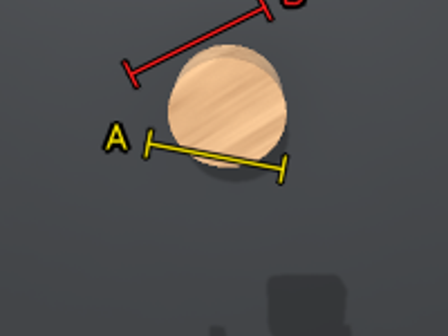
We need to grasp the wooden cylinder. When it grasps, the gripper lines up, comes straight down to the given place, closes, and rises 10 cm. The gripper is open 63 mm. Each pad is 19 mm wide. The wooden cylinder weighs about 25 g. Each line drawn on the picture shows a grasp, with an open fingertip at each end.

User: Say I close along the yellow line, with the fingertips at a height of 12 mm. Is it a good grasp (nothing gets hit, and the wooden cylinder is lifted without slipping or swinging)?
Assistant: No
